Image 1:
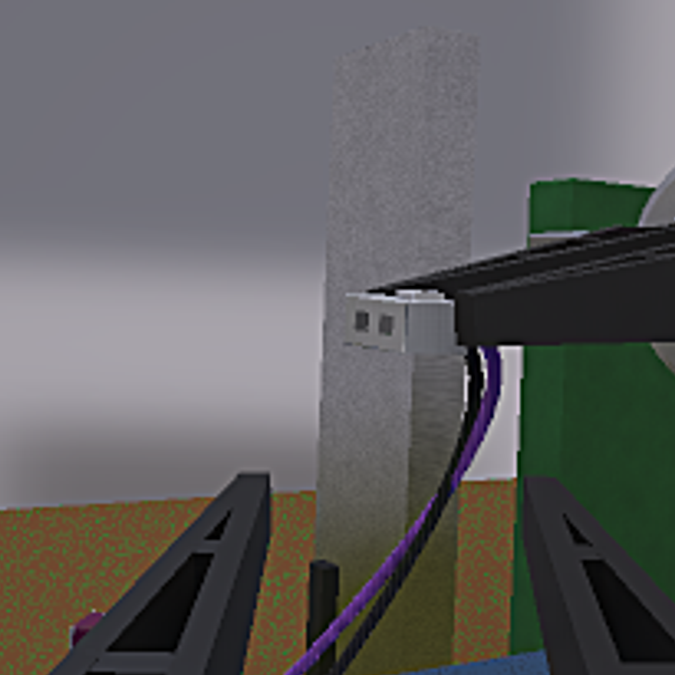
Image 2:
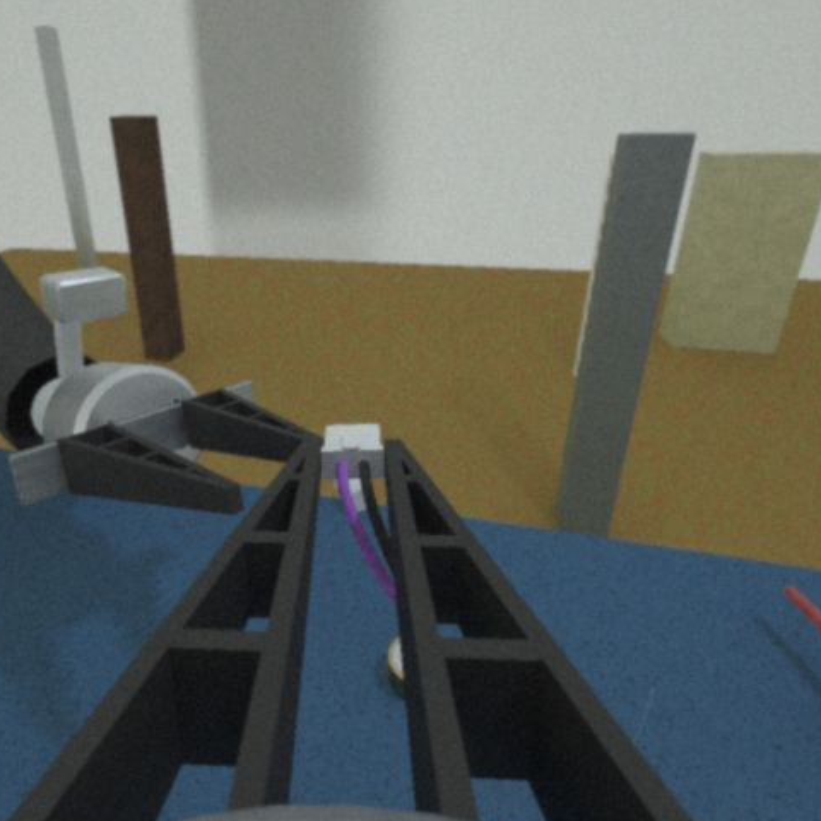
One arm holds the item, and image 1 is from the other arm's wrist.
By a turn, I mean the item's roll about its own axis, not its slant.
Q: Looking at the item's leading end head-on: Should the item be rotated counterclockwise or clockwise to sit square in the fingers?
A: Counterclockwise
